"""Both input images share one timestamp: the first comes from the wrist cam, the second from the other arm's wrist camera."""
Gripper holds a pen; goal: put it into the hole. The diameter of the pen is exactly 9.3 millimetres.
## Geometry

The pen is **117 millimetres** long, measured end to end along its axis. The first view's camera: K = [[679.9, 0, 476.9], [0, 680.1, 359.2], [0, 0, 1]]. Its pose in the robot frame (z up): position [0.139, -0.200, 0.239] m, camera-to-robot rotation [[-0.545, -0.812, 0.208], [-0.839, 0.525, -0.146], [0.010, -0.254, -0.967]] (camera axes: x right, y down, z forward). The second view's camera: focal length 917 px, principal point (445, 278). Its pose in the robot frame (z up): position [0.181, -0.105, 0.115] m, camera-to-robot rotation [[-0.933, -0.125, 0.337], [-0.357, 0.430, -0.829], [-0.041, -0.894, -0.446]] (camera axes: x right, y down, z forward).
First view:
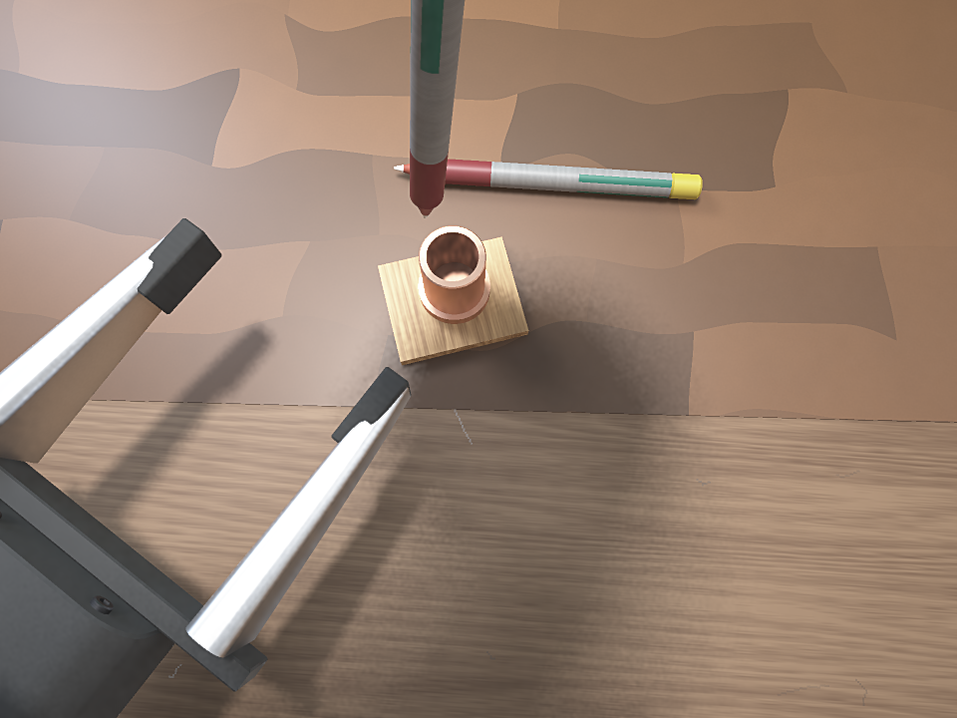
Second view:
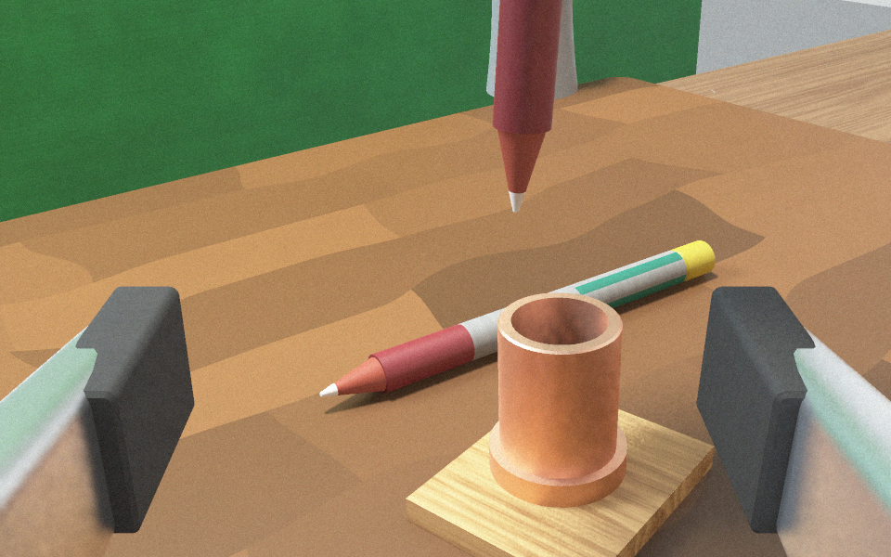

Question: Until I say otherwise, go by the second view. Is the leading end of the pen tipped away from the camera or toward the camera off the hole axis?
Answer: toward
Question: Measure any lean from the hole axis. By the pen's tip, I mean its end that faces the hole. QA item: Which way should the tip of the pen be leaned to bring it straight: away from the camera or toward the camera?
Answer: The tip should be leaned 3° away from the camera.
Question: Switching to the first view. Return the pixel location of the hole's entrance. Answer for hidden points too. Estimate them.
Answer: (452, 256)
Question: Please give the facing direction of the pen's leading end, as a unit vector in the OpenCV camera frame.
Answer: [-0.10, 0.24, 0.96]
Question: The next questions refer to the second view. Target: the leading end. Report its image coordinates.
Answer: (515, 211)
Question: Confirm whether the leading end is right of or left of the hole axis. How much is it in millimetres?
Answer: left, 7.5 mm
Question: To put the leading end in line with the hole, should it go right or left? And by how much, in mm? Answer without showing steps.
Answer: right, 7.5 mm
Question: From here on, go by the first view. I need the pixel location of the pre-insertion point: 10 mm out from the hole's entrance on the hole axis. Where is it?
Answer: (451, 243)
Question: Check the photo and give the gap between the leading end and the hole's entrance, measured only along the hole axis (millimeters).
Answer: 21.7 mm
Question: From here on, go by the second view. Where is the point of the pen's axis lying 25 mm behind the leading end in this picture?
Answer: (527, 56)
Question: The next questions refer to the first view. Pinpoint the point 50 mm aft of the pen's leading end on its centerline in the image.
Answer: (431, 115)
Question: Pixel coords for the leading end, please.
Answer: (425, 216)
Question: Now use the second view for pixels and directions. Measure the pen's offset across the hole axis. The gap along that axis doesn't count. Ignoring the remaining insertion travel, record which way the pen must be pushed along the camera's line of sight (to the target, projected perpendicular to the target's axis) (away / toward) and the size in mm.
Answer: Away, 2.7 mm
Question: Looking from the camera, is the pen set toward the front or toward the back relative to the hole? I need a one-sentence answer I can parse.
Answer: It is set toward the front.
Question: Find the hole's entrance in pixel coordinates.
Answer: (559, 320)
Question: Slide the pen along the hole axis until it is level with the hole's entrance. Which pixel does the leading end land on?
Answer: (516, 327)
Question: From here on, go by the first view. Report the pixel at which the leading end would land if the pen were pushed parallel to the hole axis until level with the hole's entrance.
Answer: (429, 247)
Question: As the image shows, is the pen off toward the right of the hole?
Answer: No
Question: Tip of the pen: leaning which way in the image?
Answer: Left
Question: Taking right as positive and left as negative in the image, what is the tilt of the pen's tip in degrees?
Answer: -5°
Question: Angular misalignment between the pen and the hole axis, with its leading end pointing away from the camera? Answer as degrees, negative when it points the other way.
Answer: 1
